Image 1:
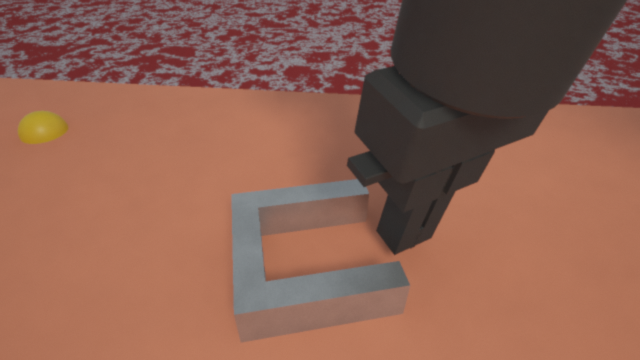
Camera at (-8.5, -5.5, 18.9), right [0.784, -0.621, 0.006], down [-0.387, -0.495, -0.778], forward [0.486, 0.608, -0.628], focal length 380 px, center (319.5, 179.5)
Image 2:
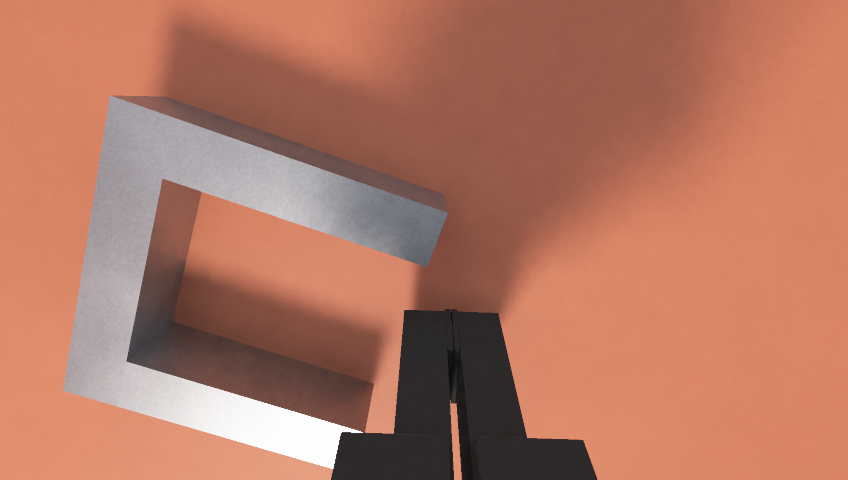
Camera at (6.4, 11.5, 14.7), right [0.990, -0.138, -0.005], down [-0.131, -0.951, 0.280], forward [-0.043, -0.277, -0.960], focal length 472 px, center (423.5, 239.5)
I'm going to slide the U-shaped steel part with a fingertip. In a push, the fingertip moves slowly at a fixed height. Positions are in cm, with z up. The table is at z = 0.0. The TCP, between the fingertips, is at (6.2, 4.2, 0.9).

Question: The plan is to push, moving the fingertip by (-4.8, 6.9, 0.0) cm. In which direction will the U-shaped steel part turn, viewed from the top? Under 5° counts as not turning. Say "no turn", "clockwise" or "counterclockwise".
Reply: counterclockwise
